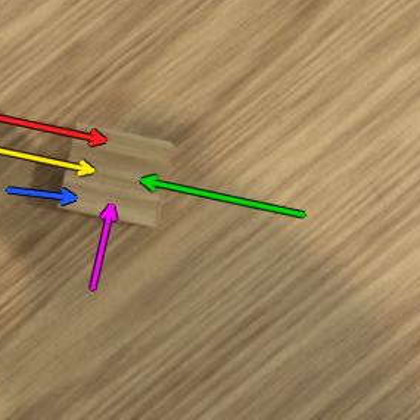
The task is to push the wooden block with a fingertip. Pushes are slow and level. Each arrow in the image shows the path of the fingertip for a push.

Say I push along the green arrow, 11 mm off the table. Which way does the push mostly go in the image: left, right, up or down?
left

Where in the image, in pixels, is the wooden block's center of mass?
(117, 176)

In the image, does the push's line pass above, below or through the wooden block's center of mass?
Through it

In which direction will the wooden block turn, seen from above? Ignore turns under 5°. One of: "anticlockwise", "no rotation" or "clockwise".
no rotation
